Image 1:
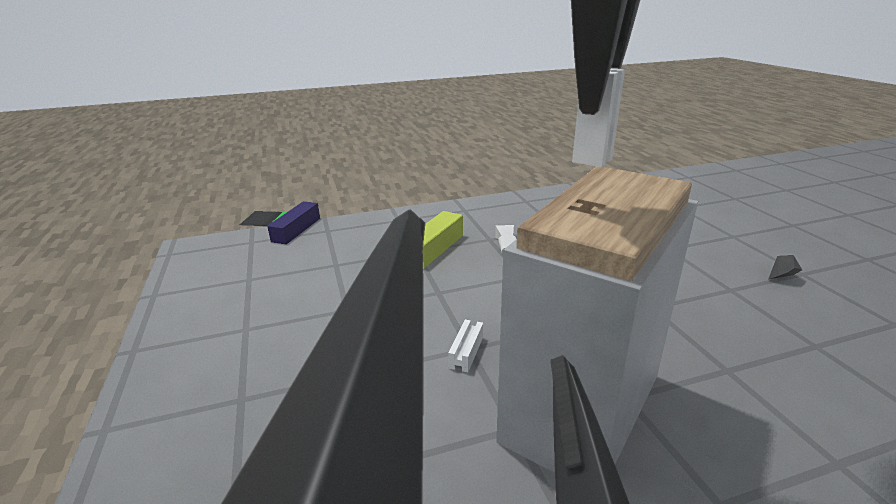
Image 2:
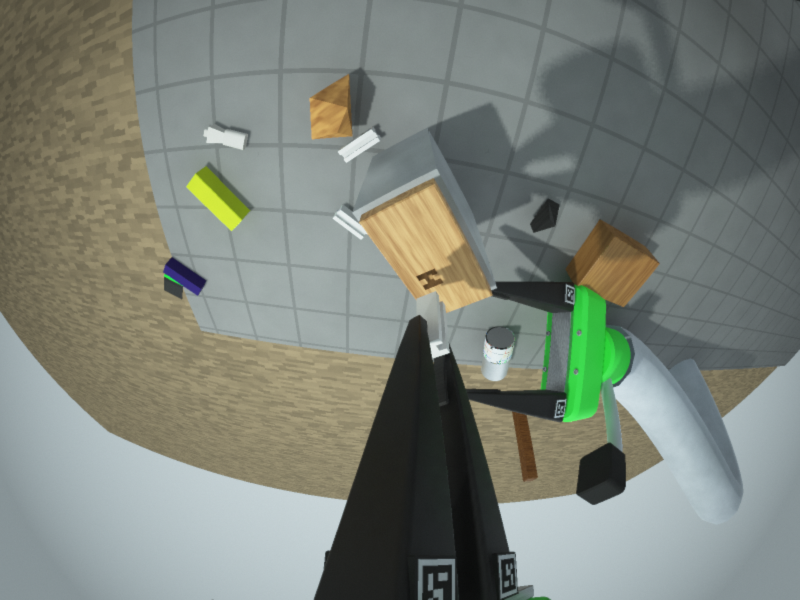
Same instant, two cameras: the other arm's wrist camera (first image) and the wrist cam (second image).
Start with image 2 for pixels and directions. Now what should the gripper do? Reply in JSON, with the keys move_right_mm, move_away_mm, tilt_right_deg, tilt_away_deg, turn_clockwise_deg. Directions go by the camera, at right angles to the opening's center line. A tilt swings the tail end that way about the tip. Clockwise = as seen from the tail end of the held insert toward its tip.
{"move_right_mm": 0.1, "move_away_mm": 0.0, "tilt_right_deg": 0, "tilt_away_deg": 1, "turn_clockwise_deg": 0}
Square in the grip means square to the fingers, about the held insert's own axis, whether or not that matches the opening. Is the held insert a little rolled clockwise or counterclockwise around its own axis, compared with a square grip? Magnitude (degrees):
8.3° clockwise
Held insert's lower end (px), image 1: [592, 160]
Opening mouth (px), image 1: [586, 206]
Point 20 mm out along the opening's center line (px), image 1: [593, 153]
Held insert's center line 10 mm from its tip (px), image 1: [595, 131]
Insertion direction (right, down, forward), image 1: [0.02, 0.88, 0.48]
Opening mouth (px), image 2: [429, 279]
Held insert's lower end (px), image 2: [431, 302]
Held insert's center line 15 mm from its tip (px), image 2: [432, 324]
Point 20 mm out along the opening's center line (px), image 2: [431, 305]
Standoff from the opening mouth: 17.3 mm
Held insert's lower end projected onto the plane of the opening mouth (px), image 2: [429, 279]
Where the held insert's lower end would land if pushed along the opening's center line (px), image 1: [586, 206]
